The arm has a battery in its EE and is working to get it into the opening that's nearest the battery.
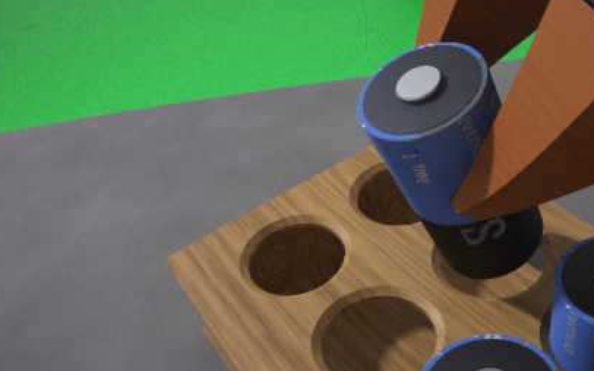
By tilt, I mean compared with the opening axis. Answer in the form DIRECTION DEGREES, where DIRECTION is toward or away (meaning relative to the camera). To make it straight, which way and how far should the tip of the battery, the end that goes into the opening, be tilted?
toward 12
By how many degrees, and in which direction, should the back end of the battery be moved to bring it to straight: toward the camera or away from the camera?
12°, away from the camera
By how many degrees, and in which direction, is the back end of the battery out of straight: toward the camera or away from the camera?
12°, toward the camera
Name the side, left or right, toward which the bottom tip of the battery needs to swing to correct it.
left
